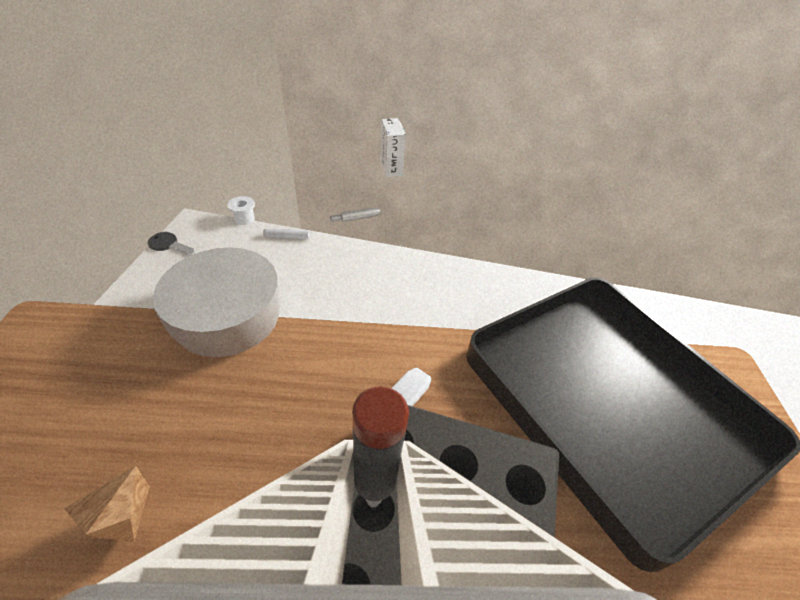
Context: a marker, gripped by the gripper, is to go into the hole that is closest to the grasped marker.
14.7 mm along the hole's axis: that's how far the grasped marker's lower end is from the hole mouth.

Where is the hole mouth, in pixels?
x=373, y=508
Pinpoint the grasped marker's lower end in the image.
x=373, y=507
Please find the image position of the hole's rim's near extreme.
x=373, y=531
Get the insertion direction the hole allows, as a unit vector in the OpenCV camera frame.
[-0.05, 0.68, 0.73]
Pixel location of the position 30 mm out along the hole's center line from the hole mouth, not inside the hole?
x=374, y=483
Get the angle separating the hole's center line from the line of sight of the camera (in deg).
18°
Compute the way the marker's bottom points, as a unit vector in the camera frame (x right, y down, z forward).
[-0.07, 0.65, 0.75]
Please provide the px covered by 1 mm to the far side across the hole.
2.4
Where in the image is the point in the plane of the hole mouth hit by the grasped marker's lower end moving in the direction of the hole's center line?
x=372, y=518
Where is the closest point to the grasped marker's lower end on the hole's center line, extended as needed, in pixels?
x=374, y=497
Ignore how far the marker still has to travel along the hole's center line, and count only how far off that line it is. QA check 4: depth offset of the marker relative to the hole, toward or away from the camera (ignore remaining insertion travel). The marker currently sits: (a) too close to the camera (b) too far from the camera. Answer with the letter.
a
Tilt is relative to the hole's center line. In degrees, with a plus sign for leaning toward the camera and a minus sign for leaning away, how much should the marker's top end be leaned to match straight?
-2°
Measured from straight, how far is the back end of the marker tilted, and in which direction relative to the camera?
2°, toward the camera
